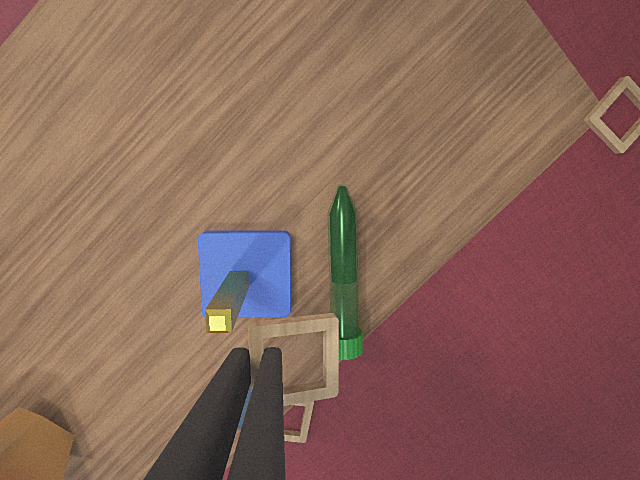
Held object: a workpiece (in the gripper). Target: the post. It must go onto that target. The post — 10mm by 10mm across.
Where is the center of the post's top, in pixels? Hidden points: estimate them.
(217, 323)
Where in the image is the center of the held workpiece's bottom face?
(293, 357)
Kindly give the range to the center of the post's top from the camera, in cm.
14.7 cm
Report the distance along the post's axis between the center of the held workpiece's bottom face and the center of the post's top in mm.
19 mm
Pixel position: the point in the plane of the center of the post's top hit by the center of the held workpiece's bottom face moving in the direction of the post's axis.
(293, 333)
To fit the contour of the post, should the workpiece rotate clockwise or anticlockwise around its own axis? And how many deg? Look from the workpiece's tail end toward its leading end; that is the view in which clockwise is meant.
clockwise, 1°
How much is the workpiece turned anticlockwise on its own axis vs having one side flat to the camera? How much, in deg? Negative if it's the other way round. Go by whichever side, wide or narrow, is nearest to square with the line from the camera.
-18
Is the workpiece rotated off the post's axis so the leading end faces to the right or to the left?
left
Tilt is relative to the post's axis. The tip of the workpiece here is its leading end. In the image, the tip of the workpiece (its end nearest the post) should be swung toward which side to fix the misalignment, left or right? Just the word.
right
